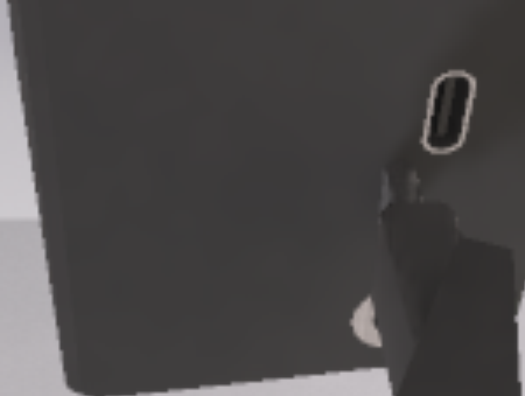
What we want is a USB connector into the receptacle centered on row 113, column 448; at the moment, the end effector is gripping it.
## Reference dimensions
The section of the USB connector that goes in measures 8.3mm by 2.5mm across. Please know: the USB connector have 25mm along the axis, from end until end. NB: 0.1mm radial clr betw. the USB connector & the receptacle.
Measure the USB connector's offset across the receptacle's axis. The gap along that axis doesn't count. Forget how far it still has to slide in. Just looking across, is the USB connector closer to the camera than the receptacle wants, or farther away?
farther away
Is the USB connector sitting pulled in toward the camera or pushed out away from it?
Pushed out away from the camera, 7 mm.
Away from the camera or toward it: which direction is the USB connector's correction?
Toward the camera.
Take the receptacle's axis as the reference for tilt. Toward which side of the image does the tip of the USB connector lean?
Right
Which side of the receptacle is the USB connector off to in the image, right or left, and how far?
Left, 6 mm
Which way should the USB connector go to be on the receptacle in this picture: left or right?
right
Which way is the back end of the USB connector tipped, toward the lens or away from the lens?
Toward the lens
